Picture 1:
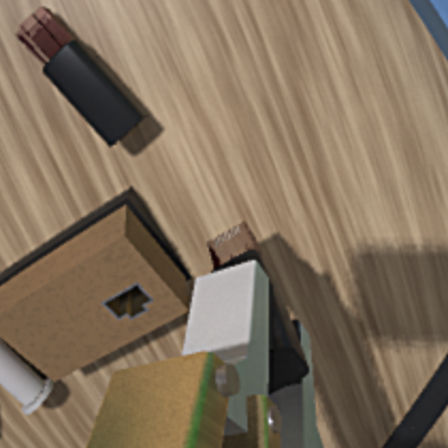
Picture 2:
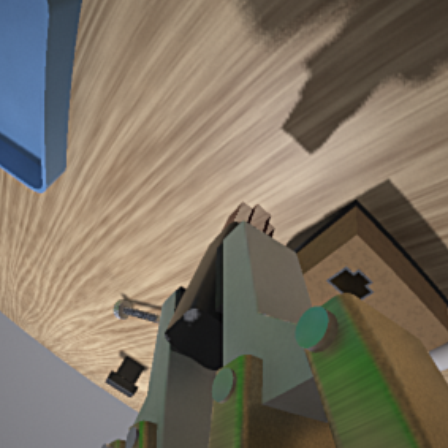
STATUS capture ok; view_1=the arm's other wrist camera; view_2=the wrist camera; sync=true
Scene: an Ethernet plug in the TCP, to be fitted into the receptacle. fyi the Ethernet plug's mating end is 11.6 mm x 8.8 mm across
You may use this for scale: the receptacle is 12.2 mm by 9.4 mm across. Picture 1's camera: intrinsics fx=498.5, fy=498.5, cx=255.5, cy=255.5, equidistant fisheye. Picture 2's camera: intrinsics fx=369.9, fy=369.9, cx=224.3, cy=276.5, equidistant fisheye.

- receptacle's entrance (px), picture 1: [127, 301]
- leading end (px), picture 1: [231, 239]
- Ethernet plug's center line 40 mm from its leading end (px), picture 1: [265, 349]
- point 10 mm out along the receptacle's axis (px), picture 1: [127, 324]
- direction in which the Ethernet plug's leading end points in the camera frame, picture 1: [-0.22, -0.61, 0.76]
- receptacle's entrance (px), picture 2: [350, 286]
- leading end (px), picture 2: [251, 221]
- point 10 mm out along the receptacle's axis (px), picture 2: [349, 308]
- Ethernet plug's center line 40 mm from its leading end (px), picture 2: [214, 318]
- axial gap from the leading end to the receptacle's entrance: 3.1 mm
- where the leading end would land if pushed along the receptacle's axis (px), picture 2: [254, 216]
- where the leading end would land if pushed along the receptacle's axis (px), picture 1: [229, 233]
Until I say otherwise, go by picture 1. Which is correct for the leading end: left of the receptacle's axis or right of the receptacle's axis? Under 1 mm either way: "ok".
right
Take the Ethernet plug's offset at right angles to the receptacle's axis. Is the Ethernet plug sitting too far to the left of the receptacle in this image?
No
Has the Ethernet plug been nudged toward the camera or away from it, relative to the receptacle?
Toward it
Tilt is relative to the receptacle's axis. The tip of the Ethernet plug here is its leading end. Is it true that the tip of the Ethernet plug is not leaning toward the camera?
No
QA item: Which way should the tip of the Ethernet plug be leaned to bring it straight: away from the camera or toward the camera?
The tip should be leaned 3° away from the camera.
